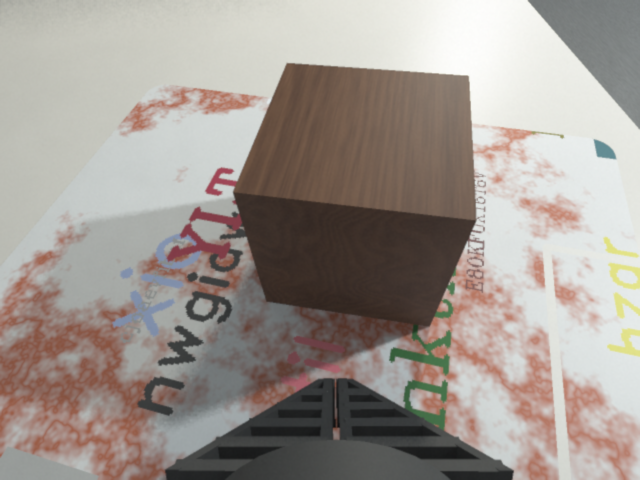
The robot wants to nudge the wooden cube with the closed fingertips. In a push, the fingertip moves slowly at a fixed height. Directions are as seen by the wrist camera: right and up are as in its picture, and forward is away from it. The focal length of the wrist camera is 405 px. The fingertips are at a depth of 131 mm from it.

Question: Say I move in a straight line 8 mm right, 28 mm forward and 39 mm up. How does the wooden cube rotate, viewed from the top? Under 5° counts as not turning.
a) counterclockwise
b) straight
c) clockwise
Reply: b
